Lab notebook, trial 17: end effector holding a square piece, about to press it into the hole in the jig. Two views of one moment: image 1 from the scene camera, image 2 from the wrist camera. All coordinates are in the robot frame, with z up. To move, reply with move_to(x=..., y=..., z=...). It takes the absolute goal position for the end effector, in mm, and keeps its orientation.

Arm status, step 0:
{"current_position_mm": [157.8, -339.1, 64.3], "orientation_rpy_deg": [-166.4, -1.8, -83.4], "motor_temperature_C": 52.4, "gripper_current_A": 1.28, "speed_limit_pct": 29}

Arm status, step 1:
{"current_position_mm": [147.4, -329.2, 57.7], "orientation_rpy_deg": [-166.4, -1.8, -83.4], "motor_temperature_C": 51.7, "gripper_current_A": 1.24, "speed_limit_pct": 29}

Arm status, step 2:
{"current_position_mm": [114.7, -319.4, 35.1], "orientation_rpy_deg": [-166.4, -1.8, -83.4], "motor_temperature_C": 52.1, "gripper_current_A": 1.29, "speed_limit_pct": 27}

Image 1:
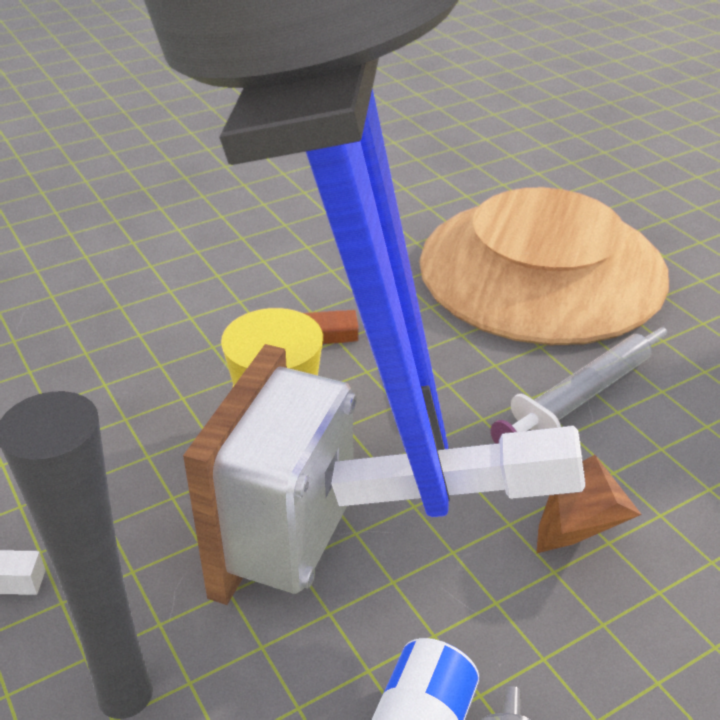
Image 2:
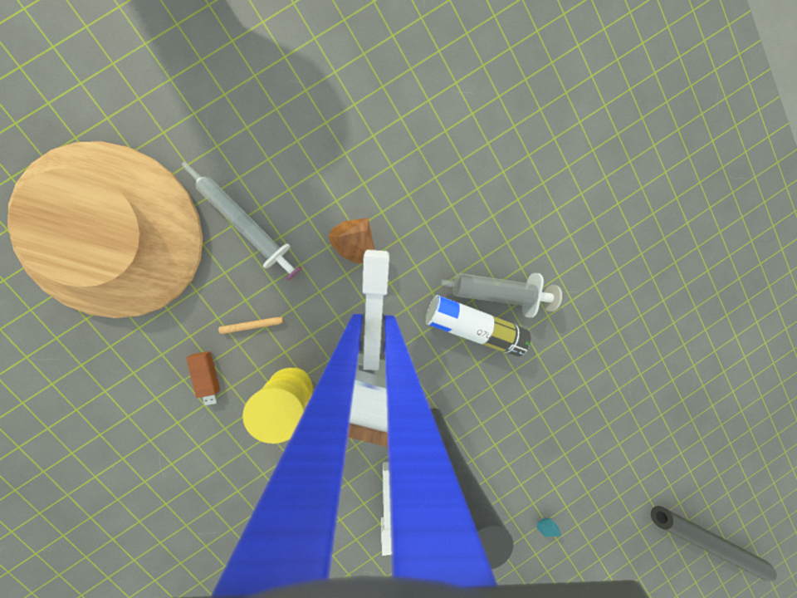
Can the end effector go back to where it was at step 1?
move_to(x=147.4, y=-329.2, z=57.7)
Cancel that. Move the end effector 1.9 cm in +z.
move_to(x=114.7, y=-319.4, z=54.1)
